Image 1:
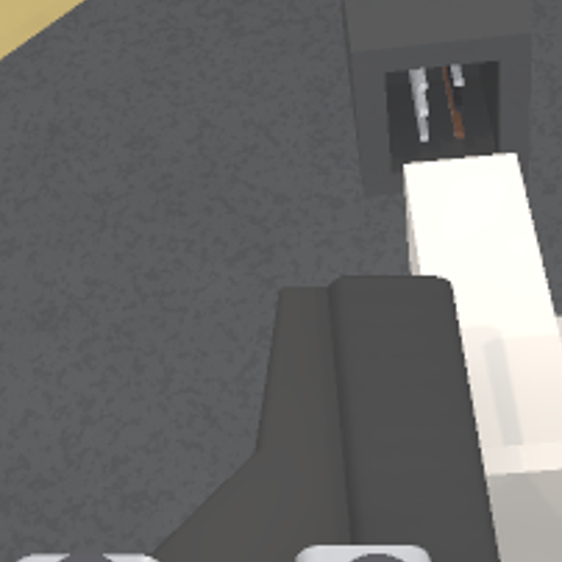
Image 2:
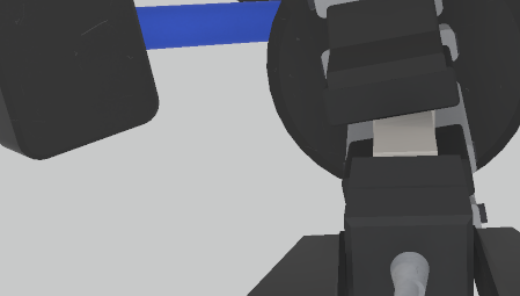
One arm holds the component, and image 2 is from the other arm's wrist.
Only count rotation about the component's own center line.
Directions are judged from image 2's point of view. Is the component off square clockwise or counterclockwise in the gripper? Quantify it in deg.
9° clockwise
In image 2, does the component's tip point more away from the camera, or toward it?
toward
